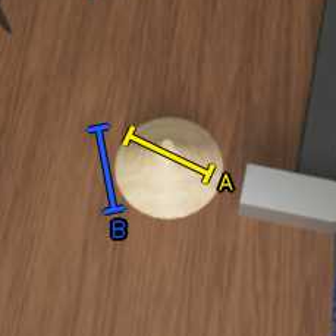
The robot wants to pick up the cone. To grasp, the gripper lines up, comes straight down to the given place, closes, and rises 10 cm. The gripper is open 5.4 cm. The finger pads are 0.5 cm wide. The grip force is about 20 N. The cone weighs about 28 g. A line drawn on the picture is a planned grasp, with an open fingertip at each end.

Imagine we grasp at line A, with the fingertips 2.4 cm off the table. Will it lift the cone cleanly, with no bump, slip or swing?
No
